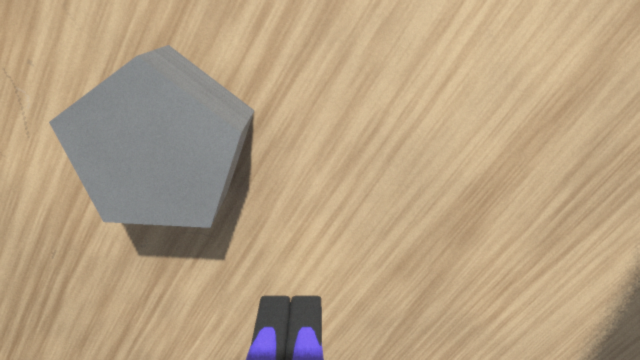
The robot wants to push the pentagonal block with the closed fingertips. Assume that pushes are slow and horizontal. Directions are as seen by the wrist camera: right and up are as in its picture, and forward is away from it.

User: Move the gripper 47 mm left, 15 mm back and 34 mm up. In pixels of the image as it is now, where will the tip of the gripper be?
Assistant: (115, 203)

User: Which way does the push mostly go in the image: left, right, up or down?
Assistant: left

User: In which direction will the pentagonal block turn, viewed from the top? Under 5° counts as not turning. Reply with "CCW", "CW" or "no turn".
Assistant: CW
